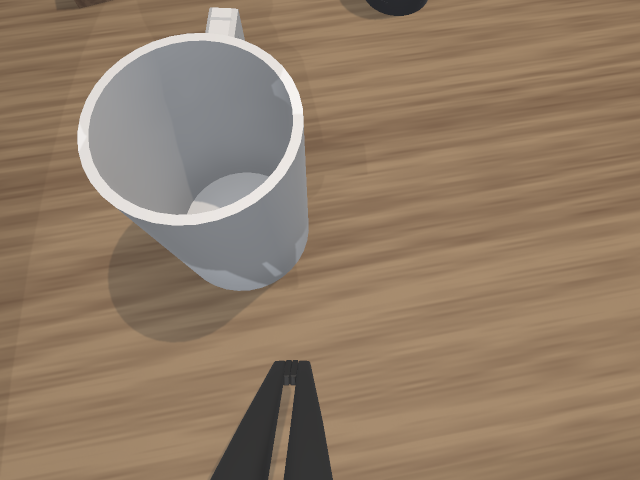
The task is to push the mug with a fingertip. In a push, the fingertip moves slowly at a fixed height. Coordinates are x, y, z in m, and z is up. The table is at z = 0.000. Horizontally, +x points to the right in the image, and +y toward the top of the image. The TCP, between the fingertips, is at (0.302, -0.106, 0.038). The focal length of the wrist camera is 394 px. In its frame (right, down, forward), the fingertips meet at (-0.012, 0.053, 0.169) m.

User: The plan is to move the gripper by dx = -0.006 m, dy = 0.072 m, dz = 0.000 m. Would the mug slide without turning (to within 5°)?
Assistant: No

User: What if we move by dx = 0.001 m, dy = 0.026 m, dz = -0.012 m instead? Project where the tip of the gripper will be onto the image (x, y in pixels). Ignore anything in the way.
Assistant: (295, 307)

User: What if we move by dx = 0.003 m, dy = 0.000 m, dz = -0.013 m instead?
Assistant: (299, 364)

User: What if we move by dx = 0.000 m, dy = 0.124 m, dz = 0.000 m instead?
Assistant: (297, 118)

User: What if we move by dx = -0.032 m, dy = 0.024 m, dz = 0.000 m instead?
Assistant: (221, 307)
